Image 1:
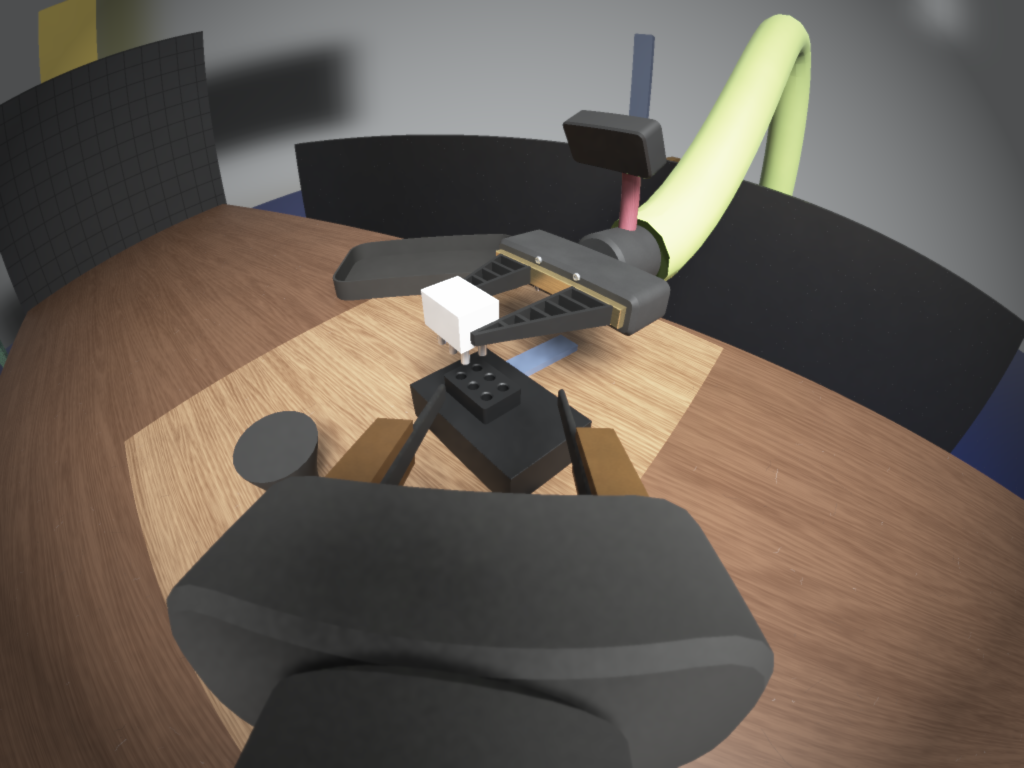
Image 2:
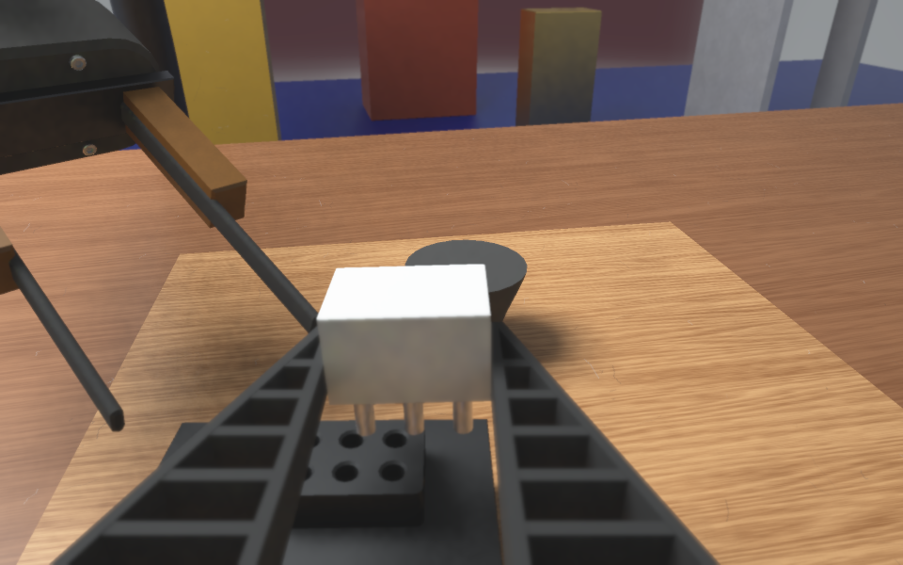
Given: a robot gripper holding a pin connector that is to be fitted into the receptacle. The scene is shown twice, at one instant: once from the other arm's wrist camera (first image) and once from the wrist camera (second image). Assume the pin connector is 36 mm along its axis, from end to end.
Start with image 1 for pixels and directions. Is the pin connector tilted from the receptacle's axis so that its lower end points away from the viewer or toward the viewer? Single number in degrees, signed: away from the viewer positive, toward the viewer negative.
+2.0
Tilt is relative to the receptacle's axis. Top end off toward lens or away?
toward
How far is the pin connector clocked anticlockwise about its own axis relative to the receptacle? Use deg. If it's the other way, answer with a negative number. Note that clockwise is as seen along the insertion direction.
-1.0
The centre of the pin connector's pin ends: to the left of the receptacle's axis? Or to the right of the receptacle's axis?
Left
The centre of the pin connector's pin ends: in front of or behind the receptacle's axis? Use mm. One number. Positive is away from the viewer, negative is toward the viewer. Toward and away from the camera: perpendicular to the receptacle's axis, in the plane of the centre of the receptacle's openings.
+14.8
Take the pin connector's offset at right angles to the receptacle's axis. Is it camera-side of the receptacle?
No.
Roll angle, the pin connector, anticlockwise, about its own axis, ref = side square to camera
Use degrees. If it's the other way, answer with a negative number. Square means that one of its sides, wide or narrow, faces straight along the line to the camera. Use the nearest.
+32.7
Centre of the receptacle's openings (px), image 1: (481, 381)
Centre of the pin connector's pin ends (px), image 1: (461, 347)
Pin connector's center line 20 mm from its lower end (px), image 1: (459, 319)
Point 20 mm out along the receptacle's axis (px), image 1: (480, 353)
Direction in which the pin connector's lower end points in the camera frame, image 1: [-0.02, 0.75, 0.67]
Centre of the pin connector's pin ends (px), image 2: (415, 413)
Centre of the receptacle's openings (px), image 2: (349, 454)
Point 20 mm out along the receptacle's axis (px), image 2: (343, 394)
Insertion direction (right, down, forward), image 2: [0.00, 0.88, 0.47]
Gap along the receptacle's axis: 13.9 mm
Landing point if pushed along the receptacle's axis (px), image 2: (417, 453)
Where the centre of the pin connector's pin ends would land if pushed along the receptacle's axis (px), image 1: (463, 366)
